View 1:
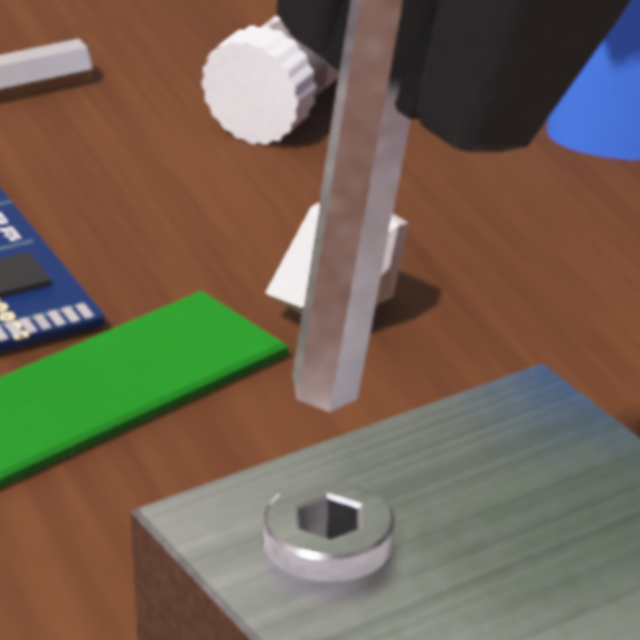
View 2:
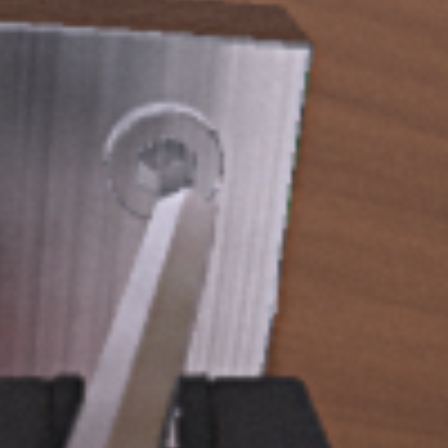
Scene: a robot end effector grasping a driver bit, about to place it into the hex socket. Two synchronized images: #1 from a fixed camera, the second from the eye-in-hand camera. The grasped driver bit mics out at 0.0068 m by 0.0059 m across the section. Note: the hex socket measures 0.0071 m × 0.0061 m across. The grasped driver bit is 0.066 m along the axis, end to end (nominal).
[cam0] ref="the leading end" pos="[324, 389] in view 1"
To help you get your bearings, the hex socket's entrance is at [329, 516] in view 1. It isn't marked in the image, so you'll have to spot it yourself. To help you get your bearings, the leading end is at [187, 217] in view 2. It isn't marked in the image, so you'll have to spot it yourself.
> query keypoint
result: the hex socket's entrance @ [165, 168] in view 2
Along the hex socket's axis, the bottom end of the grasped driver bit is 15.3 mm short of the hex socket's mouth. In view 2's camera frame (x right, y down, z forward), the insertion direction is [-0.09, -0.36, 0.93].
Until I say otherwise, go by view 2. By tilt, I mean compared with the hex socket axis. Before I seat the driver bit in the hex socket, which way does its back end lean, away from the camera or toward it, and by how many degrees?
Toward the camera, by 6 degrees.

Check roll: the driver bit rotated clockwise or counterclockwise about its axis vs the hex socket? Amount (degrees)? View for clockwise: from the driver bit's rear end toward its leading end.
6 degrees counterclockwise

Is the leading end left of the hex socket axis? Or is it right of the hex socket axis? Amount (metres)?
0.0006 m right

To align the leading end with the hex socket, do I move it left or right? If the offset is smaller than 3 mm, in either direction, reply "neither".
neither

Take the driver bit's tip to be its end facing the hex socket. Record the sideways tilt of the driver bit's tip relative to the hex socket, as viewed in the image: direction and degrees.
Right, 12°
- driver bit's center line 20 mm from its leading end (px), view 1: [351, 232]
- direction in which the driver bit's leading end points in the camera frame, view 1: [-0.10, 0.64, 0.76]
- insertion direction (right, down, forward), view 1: [0.00, 0.78, 0.62]
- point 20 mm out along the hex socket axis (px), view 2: [188, 241]
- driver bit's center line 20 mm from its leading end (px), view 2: [162, 299]
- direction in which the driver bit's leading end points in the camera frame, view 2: [0.14, -0.32, 0.94]
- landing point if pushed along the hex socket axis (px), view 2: [170, 164]
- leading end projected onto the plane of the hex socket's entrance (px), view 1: [322, 515]

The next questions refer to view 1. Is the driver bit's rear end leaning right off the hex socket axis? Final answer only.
yes

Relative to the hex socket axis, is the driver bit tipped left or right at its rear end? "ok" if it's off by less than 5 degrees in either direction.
right
